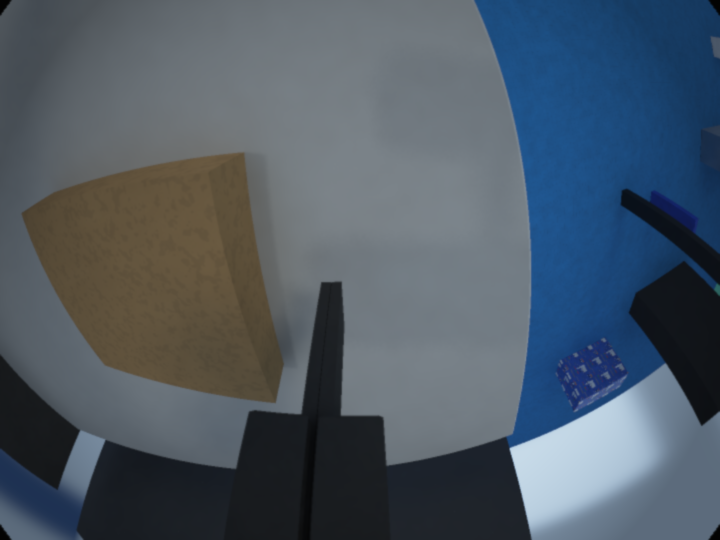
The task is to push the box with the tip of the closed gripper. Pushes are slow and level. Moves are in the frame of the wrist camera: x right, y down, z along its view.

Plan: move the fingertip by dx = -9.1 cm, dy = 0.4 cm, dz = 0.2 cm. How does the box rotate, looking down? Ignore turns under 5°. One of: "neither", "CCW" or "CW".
neither
